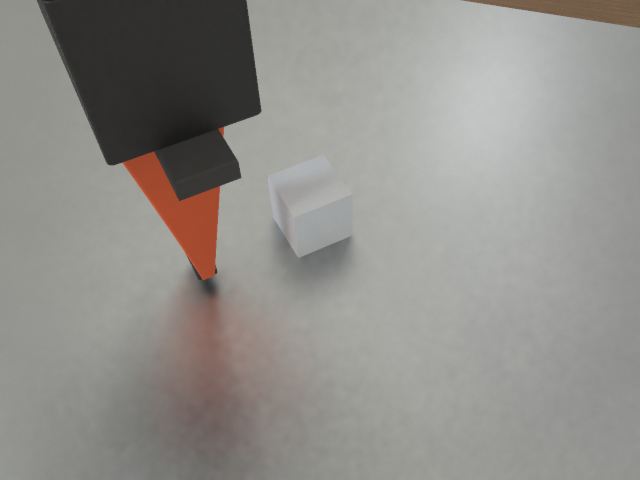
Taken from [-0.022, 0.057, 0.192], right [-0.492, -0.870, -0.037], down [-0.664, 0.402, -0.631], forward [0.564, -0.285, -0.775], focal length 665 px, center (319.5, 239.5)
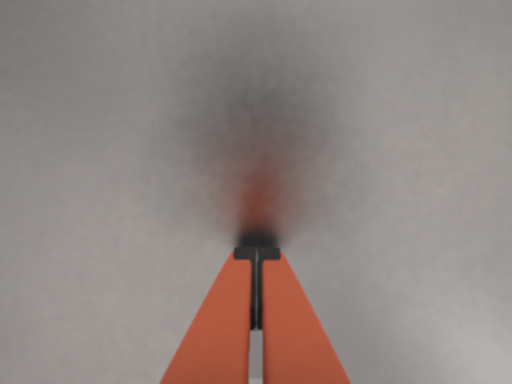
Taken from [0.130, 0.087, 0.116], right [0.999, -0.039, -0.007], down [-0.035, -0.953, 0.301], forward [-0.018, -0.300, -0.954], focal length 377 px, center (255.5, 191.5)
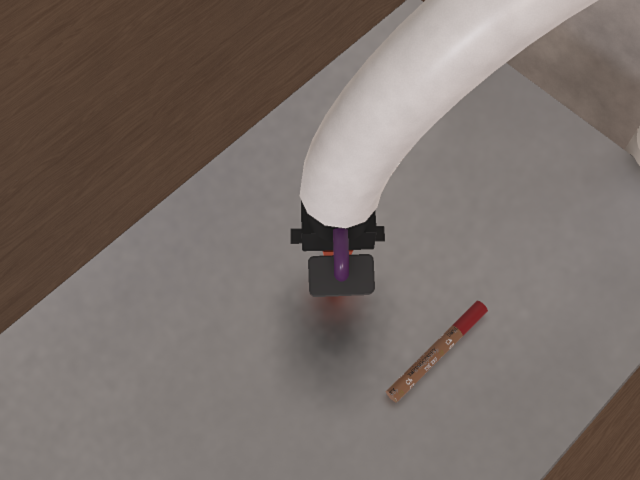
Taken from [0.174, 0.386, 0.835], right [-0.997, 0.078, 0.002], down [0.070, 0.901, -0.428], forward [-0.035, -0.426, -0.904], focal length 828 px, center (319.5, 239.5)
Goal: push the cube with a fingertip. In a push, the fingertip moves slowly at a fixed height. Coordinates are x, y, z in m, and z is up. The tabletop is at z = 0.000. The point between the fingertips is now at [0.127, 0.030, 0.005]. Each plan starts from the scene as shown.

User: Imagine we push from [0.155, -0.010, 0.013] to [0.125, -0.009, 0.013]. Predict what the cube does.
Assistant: It slides, and turns counterclockwise by about 35° (seen from above).

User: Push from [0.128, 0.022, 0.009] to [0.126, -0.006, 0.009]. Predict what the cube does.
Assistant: It slides along with almost no turn.

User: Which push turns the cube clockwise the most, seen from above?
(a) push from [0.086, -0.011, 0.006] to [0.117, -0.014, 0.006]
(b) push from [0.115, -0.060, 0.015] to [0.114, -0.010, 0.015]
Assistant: (b)

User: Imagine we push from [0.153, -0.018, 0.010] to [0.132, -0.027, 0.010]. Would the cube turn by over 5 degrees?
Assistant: Yes

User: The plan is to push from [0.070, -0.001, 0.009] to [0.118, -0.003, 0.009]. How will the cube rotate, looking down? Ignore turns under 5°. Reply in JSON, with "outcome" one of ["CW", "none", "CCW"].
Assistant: {"outcome": "CW"}

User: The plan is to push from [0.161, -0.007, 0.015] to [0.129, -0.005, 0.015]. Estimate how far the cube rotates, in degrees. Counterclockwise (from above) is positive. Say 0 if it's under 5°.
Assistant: 45
